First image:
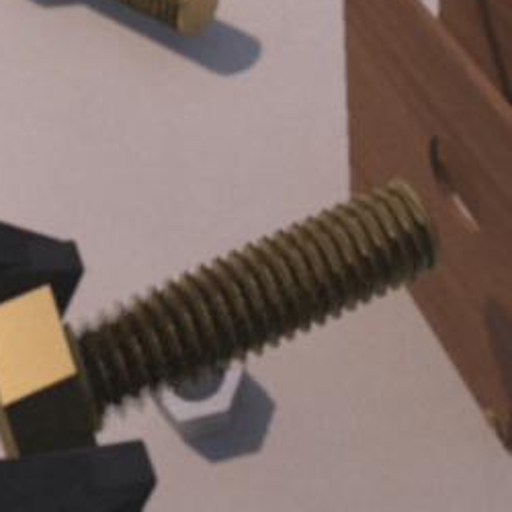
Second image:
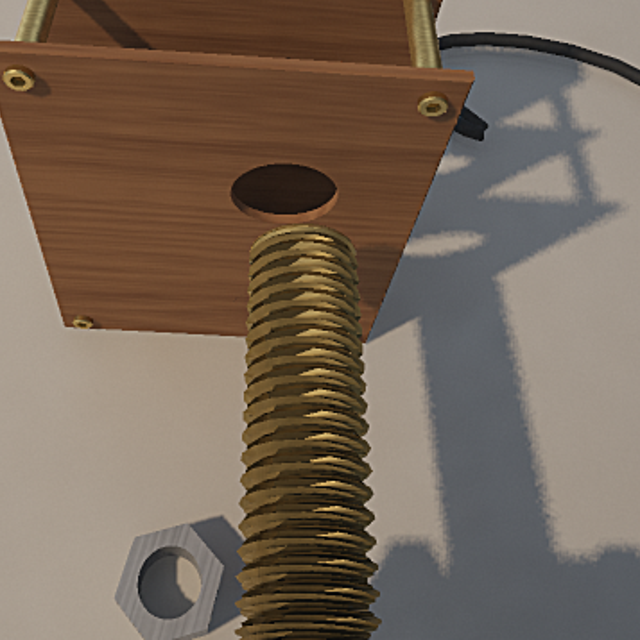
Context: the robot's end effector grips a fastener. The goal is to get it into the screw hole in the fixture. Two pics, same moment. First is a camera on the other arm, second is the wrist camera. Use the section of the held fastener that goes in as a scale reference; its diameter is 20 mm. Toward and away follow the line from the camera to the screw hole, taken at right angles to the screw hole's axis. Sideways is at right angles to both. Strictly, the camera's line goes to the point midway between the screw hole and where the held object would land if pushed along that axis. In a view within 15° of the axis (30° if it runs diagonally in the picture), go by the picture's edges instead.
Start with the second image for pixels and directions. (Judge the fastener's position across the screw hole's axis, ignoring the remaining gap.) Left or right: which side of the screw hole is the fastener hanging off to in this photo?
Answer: right
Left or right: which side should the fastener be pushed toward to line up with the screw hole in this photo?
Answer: left
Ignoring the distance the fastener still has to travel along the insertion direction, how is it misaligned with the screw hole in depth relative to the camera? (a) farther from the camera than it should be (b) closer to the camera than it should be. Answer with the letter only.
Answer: a
